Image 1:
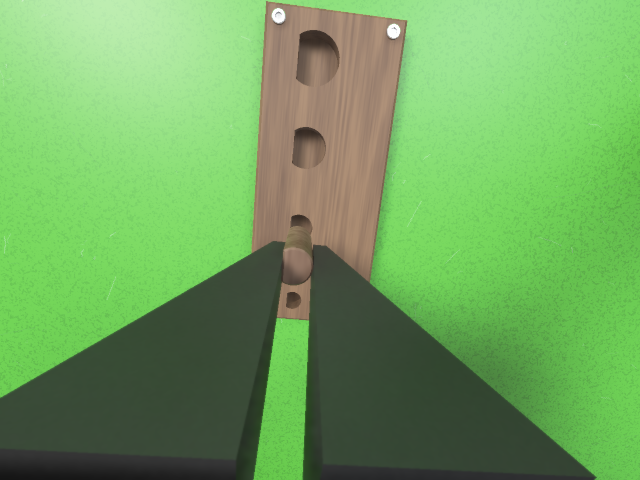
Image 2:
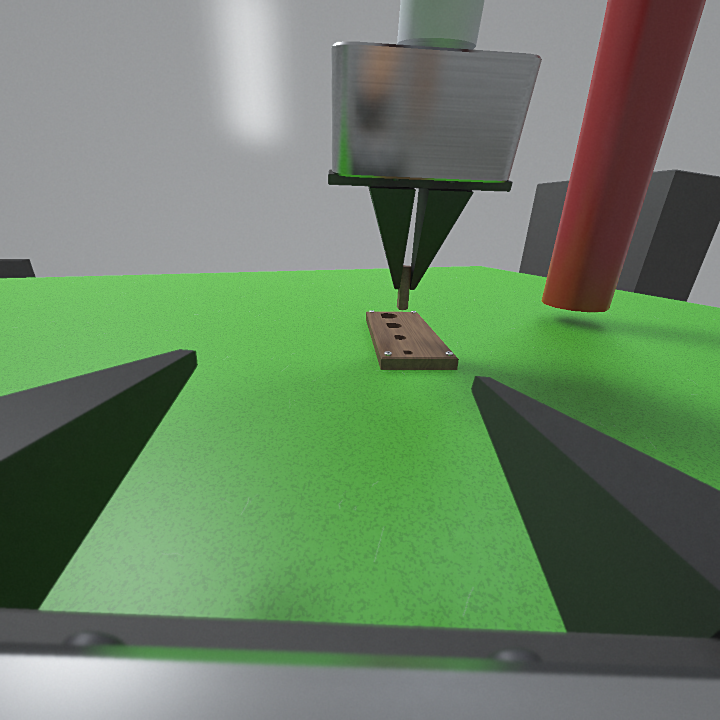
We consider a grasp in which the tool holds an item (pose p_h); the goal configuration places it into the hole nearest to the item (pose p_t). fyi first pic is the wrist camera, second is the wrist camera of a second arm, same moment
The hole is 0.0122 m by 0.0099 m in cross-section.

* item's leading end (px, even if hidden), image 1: (297, 240)
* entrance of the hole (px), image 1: (298, 228)
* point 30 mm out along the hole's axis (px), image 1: (296, 243)
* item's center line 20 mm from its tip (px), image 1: (295, 254)
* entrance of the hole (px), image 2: (399, 337)
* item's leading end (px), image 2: (401, 308)
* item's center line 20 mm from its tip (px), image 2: (403, 283)
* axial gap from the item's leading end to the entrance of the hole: 24.3 mm
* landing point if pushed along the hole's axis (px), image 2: (399, 337)
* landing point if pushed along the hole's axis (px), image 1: (298, 228)

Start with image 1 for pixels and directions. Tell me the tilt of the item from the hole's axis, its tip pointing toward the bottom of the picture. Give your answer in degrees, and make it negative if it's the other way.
0.0
